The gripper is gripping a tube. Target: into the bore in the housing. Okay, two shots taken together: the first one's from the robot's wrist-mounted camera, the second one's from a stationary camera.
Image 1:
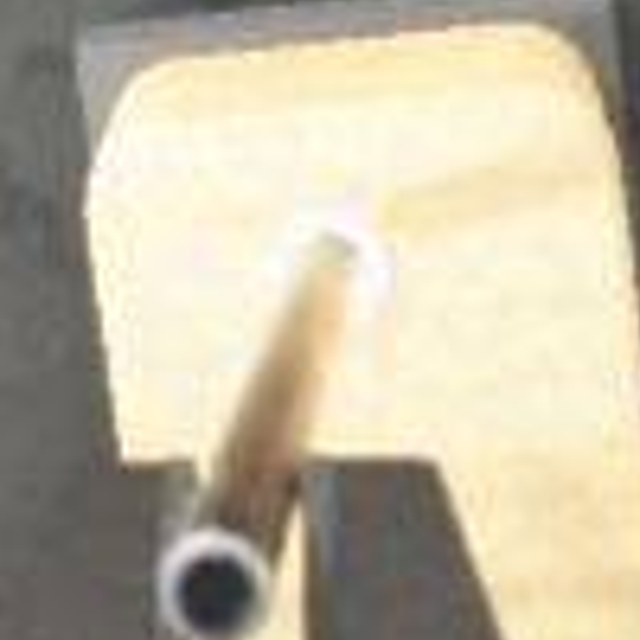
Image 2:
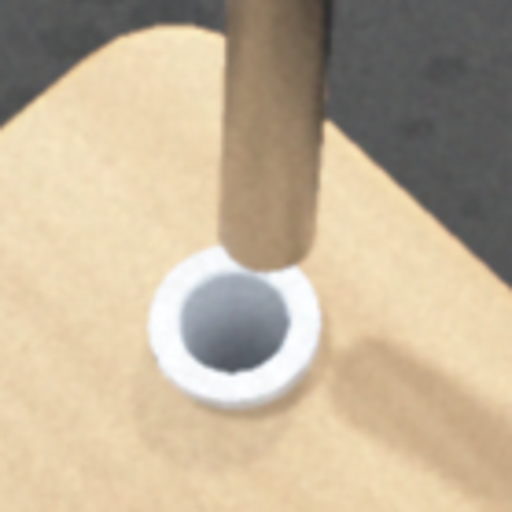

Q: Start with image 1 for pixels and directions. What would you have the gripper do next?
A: Swing the tube's tail end 4° right and 10° away from the camera, pivoting on its tip. Move the tube 3.5 mm away from the camera. Then guide it straight in.
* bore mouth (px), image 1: (329, 269)
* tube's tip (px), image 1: (325, 270)
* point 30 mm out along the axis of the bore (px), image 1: (321, 420)
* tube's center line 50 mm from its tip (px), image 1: (268, 437)
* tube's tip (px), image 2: (266, 232)
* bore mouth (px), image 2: (233, 321)
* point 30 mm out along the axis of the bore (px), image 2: (186, 109)
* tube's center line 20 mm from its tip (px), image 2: (278, 41)
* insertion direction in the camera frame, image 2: [0.20, 0.44, 0.87]
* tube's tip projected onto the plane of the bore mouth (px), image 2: (277, 290)
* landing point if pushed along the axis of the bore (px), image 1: (327, 233)
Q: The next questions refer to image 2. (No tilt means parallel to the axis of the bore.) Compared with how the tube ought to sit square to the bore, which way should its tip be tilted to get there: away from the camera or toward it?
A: Away from the camera
